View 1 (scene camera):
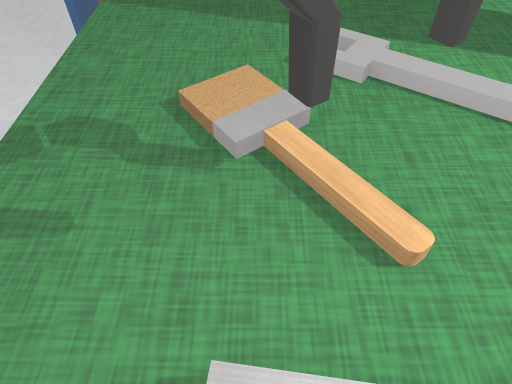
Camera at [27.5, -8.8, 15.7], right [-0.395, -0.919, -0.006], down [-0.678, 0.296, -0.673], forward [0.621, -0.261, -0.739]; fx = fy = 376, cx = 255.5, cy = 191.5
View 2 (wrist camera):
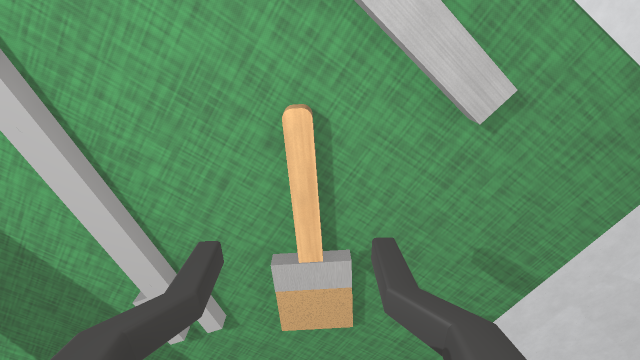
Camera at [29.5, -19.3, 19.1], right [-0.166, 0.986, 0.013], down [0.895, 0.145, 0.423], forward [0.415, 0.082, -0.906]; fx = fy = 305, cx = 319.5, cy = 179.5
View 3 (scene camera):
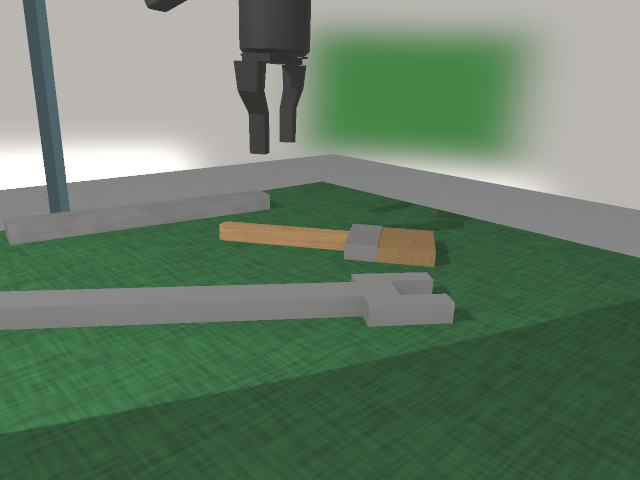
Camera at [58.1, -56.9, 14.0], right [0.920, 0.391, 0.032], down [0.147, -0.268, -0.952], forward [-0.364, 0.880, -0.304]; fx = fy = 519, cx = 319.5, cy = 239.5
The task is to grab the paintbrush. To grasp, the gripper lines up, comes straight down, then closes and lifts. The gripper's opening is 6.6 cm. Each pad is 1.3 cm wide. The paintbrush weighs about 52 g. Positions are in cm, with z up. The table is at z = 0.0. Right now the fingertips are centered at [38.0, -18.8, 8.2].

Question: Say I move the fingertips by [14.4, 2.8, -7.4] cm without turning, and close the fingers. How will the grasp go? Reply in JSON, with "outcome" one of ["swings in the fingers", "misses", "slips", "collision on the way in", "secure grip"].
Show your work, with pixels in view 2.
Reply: Open fingertips: [273, 334] and [349, 333]
Their height above the table: 0.8 cm
Way in: clear.
Between the pads: nothing. They close 0.3 cm to the side of it.
Answer: {"outcome": "misses"}

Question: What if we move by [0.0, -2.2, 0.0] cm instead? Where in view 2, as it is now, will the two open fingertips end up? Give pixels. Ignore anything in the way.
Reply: [171, 246] and [322, 243]

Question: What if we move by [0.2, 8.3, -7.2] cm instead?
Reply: [375, 202] and [471, 200]
